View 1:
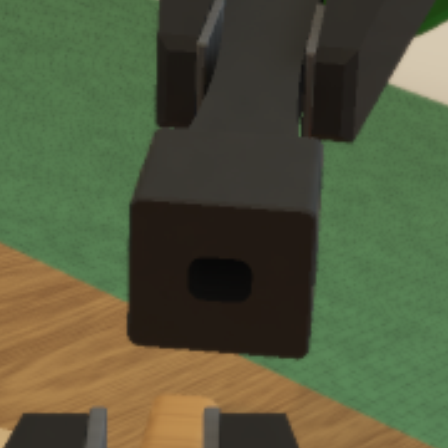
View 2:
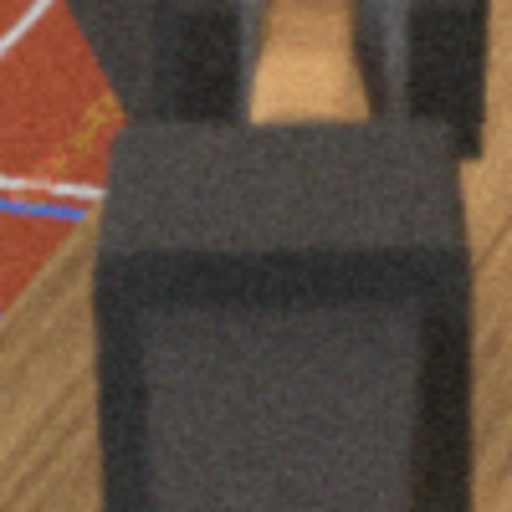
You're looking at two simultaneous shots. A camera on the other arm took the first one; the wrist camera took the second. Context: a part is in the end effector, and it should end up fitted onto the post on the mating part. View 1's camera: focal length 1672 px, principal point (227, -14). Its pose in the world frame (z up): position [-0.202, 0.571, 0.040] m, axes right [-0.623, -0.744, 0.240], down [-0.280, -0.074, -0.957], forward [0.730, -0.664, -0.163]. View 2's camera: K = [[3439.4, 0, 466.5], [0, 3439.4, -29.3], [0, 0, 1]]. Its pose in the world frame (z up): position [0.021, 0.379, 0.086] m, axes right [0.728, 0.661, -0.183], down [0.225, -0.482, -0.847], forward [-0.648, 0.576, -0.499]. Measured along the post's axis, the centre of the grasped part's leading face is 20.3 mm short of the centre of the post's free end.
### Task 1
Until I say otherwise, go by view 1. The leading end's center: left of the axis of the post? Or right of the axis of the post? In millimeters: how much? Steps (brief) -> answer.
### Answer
Leading end at (219, 280), post at (187, 410)
Gap along the axis ≈ 20.3 mm
Pushed straight on, it lands at (186, 411)
Its miss has a component of 0.4 px left
Scale that way ≈ 12.19 px/mm
Offset = 0.4 / 12.19 = 0.0 mm
Answer: 0.0 mm
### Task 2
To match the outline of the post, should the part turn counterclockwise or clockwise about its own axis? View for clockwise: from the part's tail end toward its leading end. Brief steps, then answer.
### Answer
Across its leading end, its midline runs from (127, 272) to (312, 287)
Matched to the post, that would run from (127, 276) to (312, 283)
So it's rolled about 2° counterclockwise
Answer: Clockwise
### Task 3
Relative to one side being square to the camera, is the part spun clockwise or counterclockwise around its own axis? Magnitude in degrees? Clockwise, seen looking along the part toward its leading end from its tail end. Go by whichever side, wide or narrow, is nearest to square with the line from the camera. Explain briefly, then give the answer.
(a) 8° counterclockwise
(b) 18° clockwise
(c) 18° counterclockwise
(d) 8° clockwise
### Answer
Across its leading end, its midline runs from (127, 272) to (312, 287)
Square to the camera, that would run from (128, 260) to (311, 299)
So it's rolled about 8° clockwise
Answer: d
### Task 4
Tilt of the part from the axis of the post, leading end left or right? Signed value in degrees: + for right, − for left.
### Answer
+1
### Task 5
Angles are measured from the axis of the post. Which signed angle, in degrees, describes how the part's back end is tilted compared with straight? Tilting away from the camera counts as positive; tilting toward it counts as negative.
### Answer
+3°
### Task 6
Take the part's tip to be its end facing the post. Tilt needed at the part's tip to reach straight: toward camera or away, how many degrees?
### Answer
Away, 3°
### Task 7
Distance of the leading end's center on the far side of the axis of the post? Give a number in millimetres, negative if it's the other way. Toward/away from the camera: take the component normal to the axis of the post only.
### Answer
+0.1
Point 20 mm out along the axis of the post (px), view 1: (219, 281)
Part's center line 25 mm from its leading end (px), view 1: (243, 165)
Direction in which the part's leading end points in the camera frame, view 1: [-0.10, 0.33, -0.94]
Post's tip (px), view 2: (299, 131)
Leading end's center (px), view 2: (286, 265)
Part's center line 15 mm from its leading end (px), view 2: (285, 397)
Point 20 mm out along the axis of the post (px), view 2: (286, 261)
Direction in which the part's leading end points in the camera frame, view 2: [-0.04, -0.33, 0.94]
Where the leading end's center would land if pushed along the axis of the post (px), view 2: (300, 133)
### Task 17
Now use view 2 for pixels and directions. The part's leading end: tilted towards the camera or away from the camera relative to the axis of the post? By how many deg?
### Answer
3° towards
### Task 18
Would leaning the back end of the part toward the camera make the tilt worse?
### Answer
No
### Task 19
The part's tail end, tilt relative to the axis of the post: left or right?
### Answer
Right
